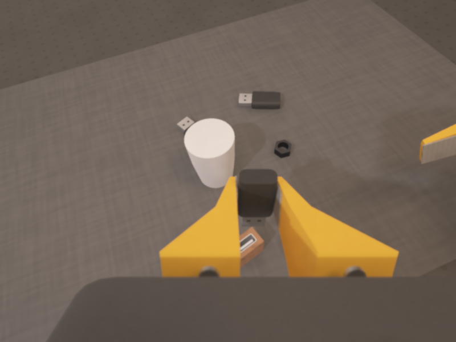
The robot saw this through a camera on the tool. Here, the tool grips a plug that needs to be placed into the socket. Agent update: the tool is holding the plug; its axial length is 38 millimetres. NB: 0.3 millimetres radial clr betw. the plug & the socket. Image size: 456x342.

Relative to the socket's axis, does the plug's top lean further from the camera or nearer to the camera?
Further
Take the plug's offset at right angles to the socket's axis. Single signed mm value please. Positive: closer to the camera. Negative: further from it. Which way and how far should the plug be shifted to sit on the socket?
-1
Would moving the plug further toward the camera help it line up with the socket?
No
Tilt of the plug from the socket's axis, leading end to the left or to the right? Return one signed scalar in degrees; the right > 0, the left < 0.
-4
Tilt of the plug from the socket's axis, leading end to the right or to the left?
Left
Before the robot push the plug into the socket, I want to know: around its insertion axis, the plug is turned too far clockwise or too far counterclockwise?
Too far clockwise
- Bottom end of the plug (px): (253, 222)
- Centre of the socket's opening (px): (245, 243)
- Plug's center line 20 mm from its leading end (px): (255, 200)
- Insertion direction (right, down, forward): [0.06, 0.54, 0.84]
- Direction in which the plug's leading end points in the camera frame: [0.00, 0.66, 0.75]
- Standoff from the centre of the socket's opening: 35 mm
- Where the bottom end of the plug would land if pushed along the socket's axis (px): (252, 244)
